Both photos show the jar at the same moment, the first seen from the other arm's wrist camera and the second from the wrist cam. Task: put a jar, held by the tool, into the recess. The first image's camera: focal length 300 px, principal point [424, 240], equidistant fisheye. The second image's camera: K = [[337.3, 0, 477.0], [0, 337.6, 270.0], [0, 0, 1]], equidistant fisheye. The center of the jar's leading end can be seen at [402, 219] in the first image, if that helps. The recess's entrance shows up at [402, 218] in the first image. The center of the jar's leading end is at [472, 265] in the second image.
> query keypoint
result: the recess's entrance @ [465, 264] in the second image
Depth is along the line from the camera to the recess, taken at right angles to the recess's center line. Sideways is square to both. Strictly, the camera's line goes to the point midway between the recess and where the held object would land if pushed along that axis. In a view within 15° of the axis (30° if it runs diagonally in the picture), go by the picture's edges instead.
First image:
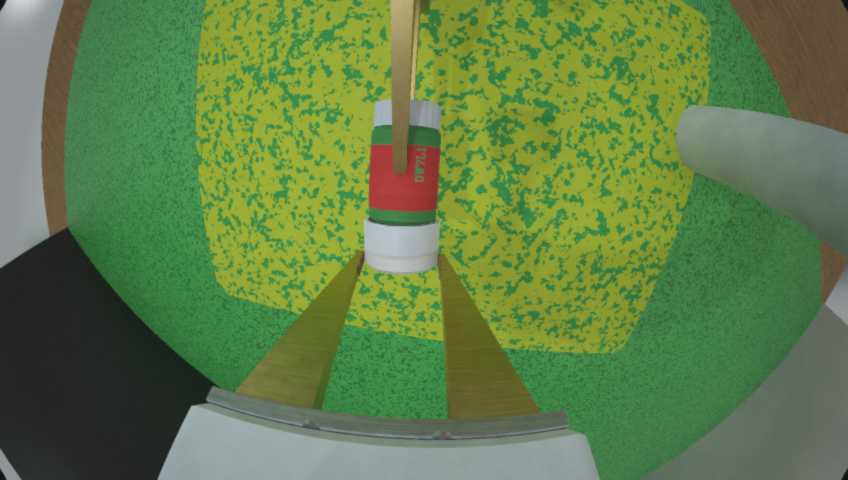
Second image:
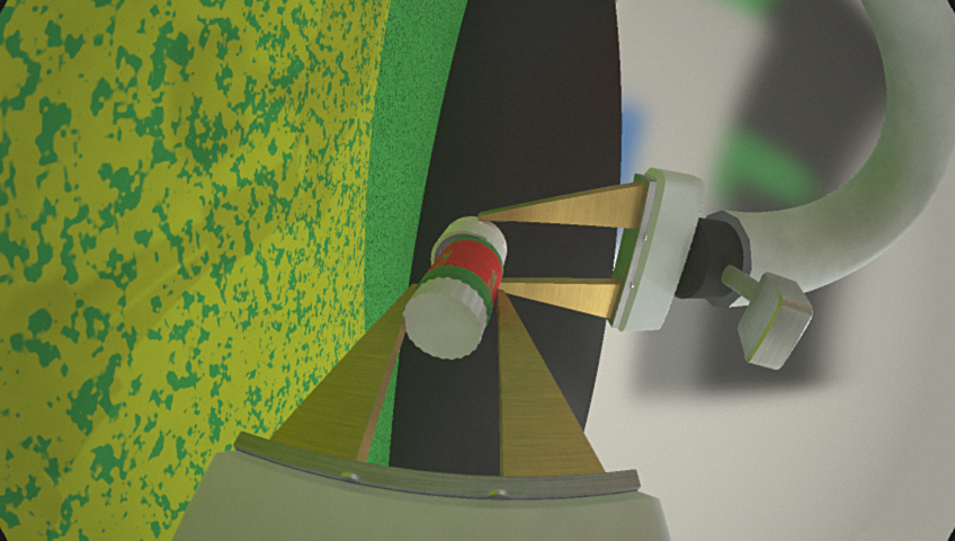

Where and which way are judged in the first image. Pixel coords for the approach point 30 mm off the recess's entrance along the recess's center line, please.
[403, 161]
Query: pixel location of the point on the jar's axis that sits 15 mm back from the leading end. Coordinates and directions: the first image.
[403, 189]
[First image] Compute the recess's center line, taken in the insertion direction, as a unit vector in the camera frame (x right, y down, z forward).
[-0.04, 0.97, 0.25]
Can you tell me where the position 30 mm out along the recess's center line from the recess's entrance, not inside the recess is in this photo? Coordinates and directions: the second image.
[450, 292]
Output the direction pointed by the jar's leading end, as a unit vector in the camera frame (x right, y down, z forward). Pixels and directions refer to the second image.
[0.20, -0.44, 0.87]
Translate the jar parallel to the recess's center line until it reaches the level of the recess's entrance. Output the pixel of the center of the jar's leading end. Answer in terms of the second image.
[472, 264]
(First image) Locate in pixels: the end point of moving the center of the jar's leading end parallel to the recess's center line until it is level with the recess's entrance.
[402, 220]
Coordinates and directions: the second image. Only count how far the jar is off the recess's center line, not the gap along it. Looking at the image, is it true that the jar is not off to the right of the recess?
No
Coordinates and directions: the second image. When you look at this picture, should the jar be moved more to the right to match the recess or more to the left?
left
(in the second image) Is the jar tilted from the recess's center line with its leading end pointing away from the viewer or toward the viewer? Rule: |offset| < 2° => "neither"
neither
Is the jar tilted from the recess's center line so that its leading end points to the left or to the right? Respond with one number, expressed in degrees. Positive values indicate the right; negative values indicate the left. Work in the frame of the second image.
1
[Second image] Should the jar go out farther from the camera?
Yes
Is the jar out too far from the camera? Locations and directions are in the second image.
No
